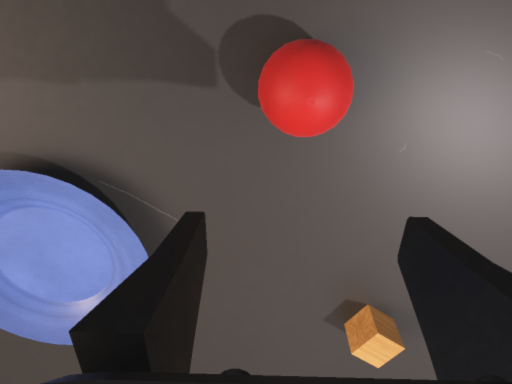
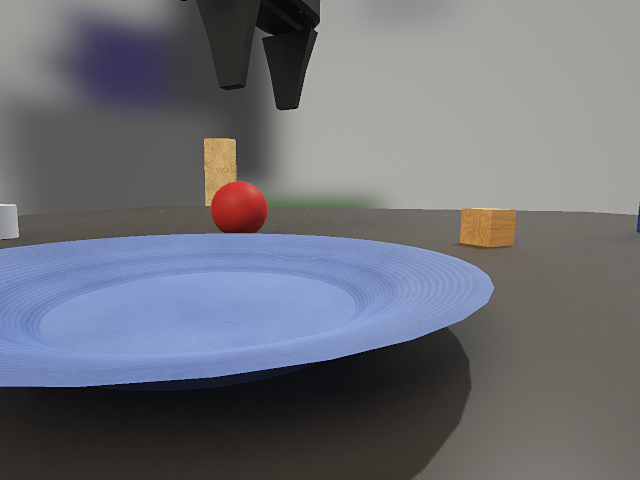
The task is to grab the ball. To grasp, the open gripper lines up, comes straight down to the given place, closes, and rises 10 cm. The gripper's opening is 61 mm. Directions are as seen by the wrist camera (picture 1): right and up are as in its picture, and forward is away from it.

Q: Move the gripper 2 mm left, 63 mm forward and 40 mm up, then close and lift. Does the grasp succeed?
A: No
